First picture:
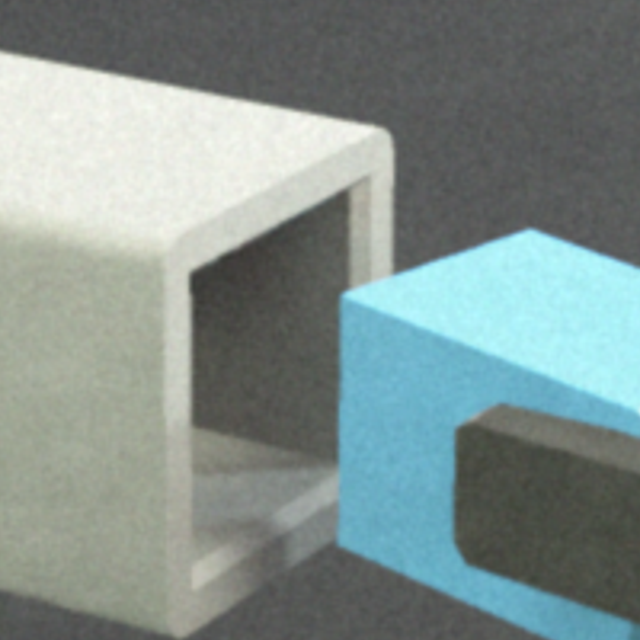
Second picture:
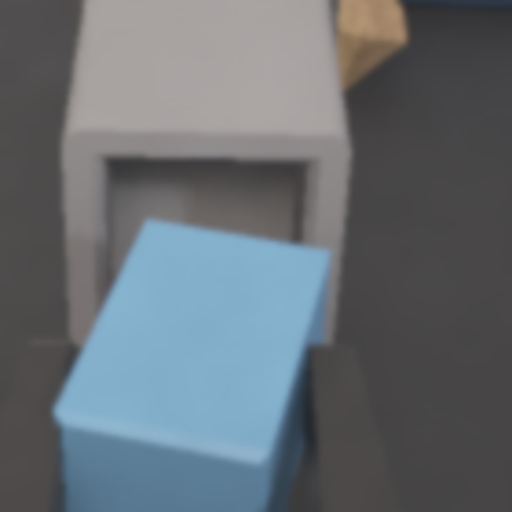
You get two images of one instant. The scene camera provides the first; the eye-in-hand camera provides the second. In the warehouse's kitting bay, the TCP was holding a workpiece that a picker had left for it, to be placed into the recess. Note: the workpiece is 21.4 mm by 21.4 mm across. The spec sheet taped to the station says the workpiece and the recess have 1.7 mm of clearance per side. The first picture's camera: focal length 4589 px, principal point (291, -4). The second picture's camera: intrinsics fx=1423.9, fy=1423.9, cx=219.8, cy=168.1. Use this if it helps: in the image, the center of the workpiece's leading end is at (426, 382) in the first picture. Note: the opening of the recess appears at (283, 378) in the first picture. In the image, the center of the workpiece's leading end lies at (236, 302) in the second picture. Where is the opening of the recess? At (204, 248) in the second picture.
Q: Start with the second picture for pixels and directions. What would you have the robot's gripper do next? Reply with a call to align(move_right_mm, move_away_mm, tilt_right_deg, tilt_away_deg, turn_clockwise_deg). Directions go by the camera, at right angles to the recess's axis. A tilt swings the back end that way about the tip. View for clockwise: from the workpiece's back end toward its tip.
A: align(-3.9, 0.6, 14, 0, 0)
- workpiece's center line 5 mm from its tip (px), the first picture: (471, 400)
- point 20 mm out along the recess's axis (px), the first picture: (496, 428)
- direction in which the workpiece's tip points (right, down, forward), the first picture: [-0.69, -0.23, 0.69]
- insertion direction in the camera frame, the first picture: [-0.85, -0.16, 0.51]
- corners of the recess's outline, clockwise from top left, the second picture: (103, 164), (309, 168), (297, 325), (106, 322)
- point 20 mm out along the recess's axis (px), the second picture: (203, 356)
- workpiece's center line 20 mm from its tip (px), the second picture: (193, 420)
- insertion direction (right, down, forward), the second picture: [0.00, -0.56, 0.83]
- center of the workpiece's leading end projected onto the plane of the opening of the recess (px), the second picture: (235, 244)
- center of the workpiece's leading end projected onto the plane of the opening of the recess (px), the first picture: (308, 355)
